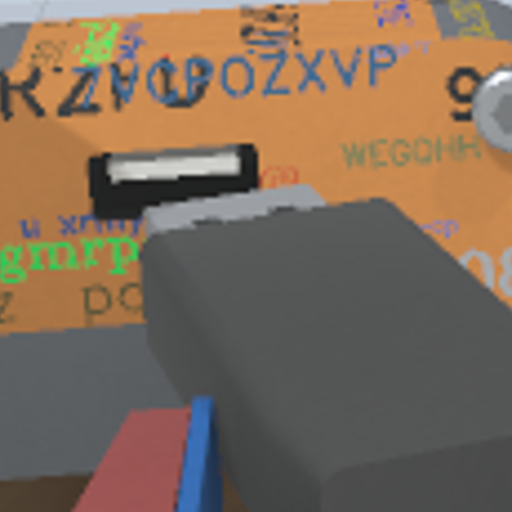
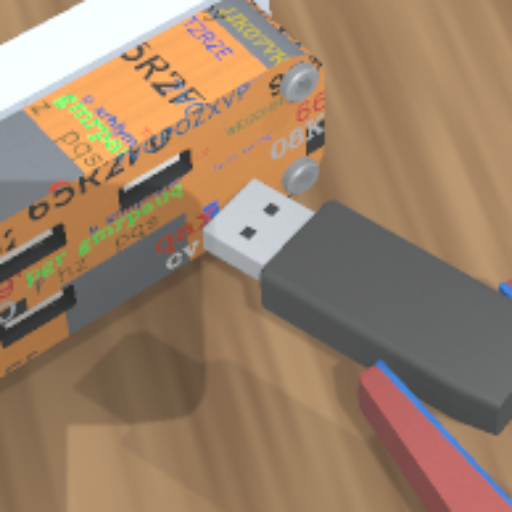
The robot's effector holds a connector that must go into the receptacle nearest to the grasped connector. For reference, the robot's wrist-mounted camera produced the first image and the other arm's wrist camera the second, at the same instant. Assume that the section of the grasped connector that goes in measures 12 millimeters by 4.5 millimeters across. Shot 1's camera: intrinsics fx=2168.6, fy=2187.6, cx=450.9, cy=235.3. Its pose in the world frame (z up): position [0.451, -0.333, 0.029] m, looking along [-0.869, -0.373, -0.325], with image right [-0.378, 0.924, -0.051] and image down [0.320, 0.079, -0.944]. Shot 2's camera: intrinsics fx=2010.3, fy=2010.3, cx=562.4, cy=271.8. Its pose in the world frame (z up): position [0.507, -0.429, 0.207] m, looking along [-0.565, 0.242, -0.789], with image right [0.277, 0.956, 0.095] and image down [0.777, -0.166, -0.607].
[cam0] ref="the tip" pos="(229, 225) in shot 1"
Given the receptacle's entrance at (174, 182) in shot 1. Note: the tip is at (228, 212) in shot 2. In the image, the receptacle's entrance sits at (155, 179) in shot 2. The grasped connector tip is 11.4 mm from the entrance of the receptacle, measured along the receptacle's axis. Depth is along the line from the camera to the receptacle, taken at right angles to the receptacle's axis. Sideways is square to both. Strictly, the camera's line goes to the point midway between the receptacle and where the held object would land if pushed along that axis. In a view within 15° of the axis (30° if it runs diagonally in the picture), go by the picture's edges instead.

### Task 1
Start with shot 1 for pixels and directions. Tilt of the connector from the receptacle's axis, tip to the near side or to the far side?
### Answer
far side
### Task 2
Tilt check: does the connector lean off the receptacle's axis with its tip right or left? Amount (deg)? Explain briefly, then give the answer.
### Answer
Tip at (229, 225)
30 mm back along its center line: (351, 370)
If it were straight, that would be at (223, 392)
The difference has a component of 126.6 px right
At about 17.4 px/mm, that's 126.6 / 17.4 = 7.3 mm
Its back end leans asin(7.3 / 30) = 14° that way, so its tip points left
So: 14 degrees left
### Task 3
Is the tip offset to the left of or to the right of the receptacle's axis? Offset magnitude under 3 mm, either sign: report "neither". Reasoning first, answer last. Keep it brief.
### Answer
Tip at (229, 225), receptacle at (174, 182)
Gap along the axis ≈ 11.4 mm
Pushed straight in, it lands at (231, 176)
Its miss has a component of 55.9 px right
Scale that way ≈ 13.38 px/mm
Offset = 55.9 / 13.38 = 4.2 mm
So: right
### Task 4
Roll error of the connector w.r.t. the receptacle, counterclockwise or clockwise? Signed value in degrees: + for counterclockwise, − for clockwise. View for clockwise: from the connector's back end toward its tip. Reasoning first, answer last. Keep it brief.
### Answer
Across its tip, its midline runs from (145, 238) to (311, 212)
Matched to the receptacle, that would run from (145, 238) to (311, 212)
So it's rolled about 0°
So: 0
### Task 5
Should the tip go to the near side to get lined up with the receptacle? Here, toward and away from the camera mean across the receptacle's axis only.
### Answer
no
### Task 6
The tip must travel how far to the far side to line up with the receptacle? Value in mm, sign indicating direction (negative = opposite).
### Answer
0.8
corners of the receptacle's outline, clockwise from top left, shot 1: (85, 155), (256, 142), (262, 209), (92, 222)
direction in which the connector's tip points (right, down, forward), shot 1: [-0.33, -0.28, 0.90]
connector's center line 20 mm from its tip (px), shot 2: (341, 277)
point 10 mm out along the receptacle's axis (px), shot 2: (198, 221)
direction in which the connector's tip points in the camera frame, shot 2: [-0.84, -0.47, 0.27]
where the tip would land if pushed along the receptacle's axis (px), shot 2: (179, 165)
